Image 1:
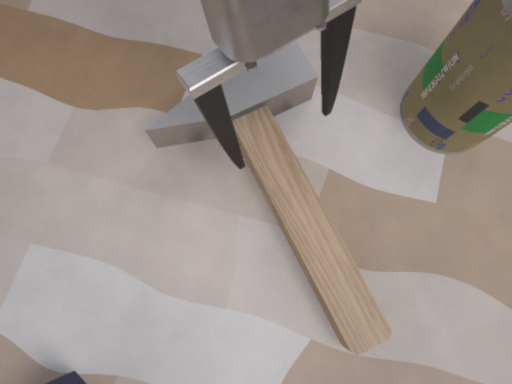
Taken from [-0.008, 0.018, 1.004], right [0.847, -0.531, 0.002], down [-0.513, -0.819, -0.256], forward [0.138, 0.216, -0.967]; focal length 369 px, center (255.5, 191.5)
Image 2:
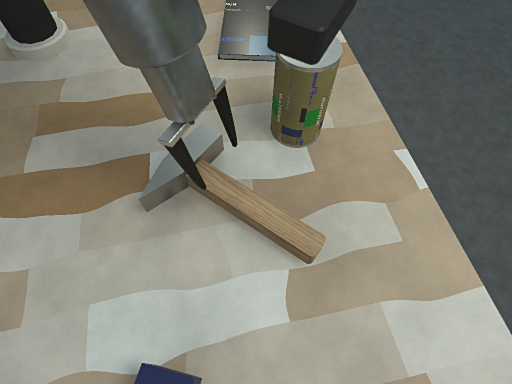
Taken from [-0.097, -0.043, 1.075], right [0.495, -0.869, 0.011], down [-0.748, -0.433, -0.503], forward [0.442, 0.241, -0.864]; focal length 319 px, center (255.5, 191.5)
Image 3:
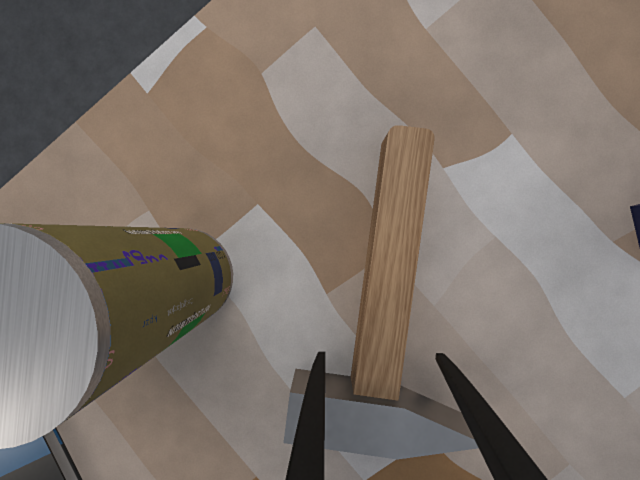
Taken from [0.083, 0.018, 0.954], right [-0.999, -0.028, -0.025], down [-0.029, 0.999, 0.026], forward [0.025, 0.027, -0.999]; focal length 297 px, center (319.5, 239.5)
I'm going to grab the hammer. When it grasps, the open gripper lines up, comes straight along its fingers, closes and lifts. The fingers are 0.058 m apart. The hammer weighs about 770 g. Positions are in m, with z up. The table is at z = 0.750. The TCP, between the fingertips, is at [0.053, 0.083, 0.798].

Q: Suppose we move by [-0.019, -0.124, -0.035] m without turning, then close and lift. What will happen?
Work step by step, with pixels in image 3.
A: Open fingertips: [361, 140] and [453, 139]
Their height above the table: 0.013 m
Way in: clear.
The fingers overlap it by 0.011 m from their tips.
Width at the pads: 0.028 m
Once gripped, the pads press on it head-on.
Weight: about 770 g
Center of mass: [366, 400]
That's more twist than the pads can resist.
Answer: It swings in the fingers, since they grip too far from its center of mass.

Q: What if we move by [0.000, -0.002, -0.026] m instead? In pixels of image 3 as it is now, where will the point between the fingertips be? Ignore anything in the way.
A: [372, 335]

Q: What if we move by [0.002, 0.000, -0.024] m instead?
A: [369, 338]
